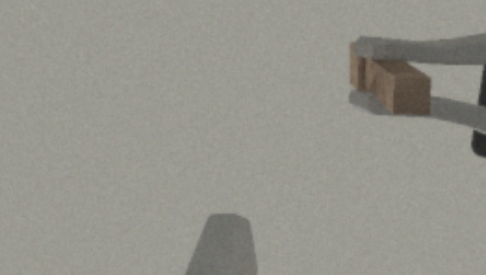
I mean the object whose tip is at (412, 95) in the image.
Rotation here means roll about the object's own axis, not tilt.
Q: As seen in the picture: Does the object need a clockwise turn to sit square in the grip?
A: Yes
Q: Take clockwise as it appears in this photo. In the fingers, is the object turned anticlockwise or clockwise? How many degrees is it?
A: 4.6° anticlockwise
